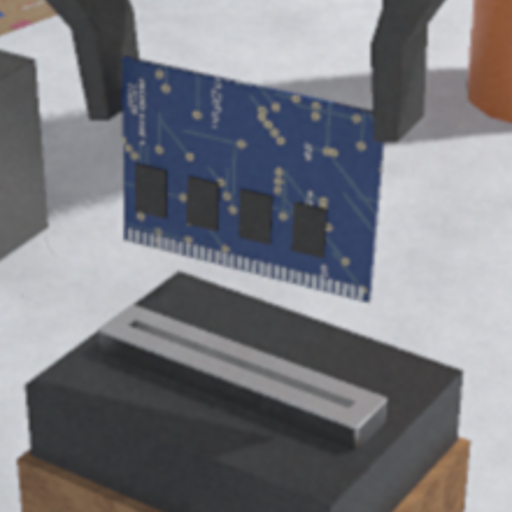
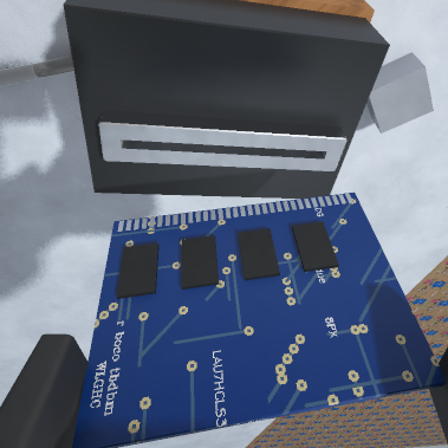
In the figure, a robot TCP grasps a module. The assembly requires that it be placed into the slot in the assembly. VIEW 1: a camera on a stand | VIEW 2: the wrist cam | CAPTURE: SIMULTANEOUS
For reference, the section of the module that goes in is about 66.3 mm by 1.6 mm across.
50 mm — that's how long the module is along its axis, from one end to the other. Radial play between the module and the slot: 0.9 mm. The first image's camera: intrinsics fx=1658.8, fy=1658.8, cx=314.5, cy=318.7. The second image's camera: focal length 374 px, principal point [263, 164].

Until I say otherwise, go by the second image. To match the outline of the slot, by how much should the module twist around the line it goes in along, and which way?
Clockwise, 10°.
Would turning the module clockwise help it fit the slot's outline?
Yes.
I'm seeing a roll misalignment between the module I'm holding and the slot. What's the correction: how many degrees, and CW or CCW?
10° CW
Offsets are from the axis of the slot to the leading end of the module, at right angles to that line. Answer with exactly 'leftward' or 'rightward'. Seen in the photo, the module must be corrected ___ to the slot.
leftward
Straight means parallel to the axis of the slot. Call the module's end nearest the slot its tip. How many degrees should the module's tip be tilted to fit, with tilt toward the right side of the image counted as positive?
2°
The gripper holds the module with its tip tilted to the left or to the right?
The tip is tilted to the left.
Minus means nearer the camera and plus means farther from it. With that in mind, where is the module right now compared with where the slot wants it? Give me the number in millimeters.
-1.3 mm
